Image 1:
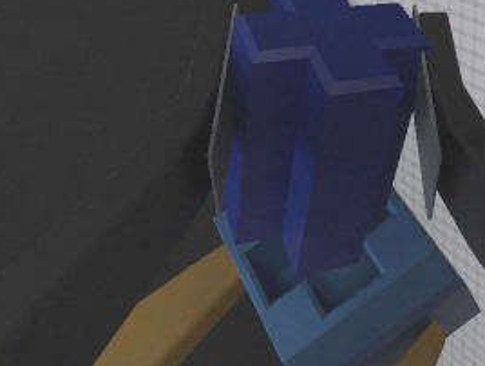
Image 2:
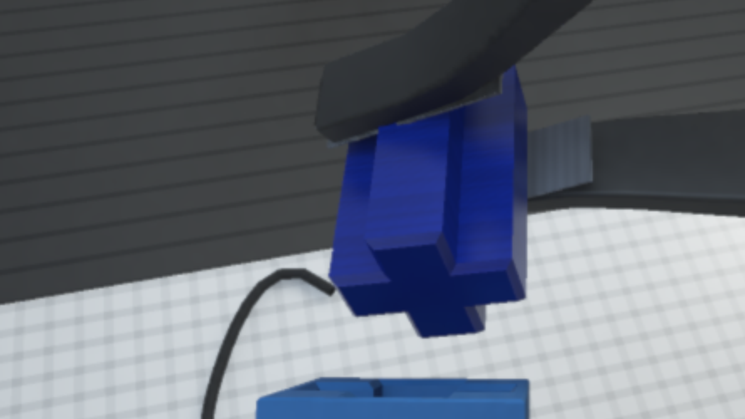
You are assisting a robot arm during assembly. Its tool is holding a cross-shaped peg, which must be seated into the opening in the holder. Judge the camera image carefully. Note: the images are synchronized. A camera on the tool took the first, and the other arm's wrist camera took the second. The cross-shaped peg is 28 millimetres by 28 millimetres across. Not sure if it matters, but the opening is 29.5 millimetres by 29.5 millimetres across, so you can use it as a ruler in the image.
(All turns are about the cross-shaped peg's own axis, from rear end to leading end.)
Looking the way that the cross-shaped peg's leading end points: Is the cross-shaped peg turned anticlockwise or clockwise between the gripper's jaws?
anticlockwise
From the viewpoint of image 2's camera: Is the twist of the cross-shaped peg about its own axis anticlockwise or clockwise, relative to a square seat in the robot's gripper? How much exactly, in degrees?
clockwise, 19.3°
